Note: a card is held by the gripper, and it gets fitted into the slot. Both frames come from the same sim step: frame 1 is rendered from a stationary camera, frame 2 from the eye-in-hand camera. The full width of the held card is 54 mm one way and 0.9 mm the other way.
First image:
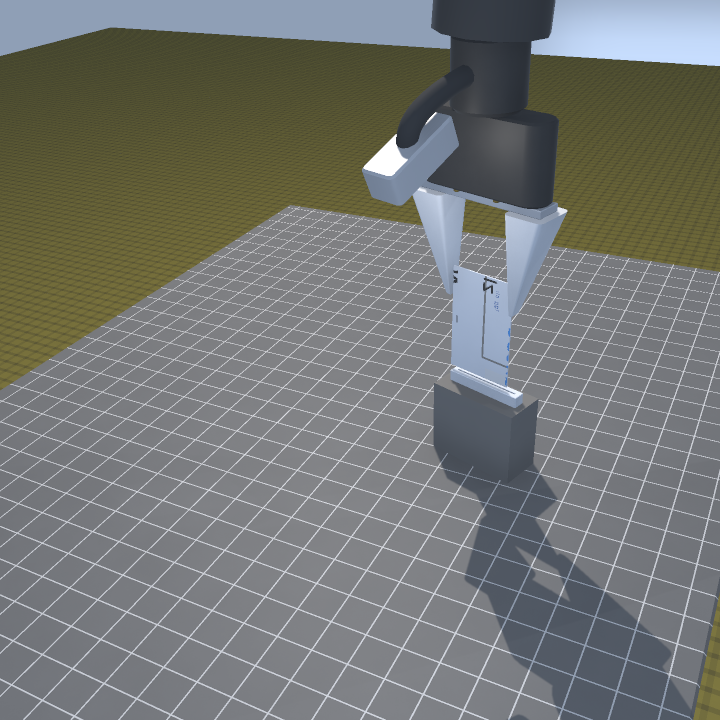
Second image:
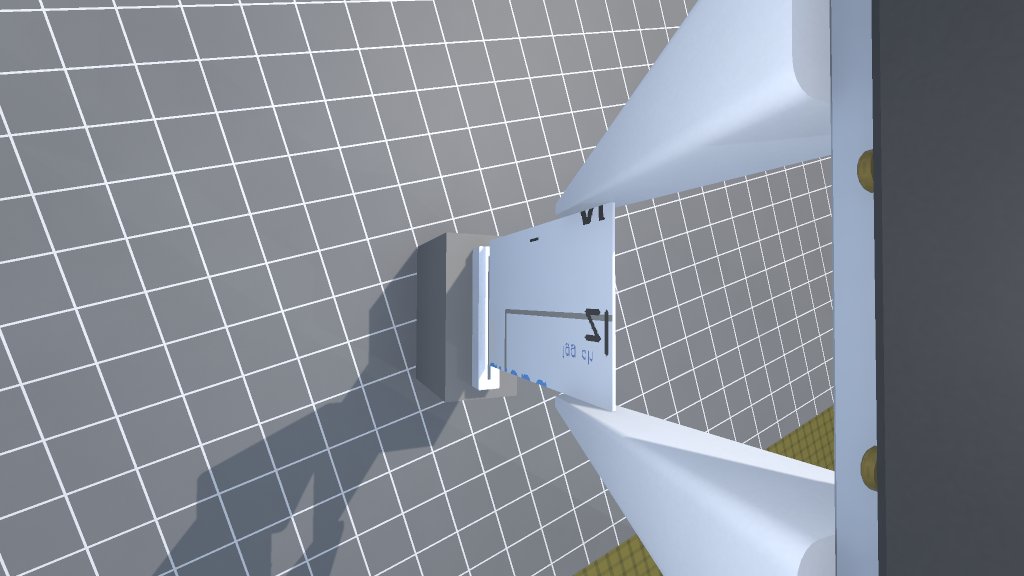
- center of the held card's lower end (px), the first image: (478, 375)
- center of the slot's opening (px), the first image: (485, 381)
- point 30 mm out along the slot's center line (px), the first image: (487, 347)
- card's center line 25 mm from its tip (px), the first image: (479, 347)
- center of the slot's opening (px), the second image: (489, 317)
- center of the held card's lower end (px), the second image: (490, 302)
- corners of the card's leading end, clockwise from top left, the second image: (489, 244), (491, 244), (490, 362), (488, 362)
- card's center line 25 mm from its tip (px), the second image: (514, 303)
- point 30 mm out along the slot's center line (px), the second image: (518, 321)
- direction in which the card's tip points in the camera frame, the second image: [-0.42, 0.02, 0.91]
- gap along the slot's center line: 3.0 mm
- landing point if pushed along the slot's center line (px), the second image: (487, 302)
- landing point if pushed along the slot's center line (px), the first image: (478, 378)

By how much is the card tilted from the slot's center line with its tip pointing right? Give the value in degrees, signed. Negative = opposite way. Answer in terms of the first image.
0

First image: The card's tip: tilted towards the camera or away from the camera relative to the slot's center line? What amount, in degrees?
1° towards

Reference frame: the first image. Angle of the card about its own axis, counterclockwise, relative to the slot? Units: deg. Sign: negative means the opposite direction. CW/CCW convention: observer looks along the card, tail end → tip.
0

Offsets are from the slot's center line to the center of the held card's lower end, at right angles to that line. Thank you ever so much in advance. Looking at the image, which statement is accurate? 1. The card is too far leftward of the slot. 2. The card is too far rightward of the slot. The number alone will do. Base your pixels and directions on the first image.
1

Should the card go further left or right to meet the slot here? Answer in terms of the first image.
right

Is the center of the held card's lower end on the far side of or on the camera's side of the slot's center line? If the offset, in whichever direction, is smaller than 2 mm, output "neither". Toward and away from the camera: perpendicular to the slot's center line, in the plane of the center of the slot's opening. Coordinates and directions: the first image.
far side

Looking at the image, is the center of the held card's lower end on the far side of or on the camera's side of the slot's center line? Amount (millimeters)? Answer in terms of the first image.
3.1 mm to the far side

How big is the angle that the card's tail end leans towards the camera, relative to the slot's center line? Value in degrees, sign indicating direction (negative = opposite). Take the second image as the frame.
-1
